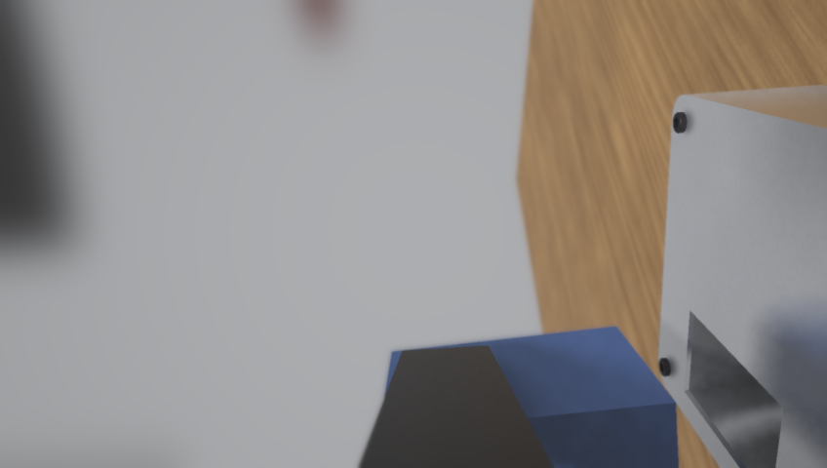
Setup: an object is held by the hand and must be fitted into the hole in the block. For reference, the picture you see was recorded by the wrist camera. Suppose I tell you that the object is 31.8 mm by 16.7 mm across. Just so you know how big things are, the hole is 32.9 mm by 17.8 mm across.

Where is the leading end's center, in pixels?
(644, 400)
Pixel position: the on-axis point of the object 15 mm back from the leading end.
(562, 409)
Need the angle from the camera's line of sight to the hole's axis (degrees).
67
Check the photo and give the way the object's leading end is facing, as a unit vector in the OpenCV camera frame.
[0.99, -0.12, -0.06]
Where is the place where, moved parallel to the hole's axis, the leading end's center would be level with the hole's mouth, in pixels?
(725, 396)
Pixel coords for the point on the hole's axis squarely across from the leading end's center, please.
(644, 402)
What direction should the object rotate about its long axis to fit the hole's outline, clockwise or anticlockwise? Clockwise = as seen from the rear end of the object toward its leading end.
Clockwise
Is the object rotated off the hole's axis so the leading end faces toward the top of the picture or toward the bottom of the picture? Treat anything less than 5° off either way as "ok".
ok
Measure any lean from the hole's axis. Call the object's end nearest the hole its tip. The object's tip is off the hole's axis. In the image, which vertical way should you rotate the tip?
Down
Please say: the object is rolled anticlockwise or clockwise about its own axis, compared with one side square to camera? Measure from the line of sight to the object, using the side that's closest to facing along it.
Clockwise
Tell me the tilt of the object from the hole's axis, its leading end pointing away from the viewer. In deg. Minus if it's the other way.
-2
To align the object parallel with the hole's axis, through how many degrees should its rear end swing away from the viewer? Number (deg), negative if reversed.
-2
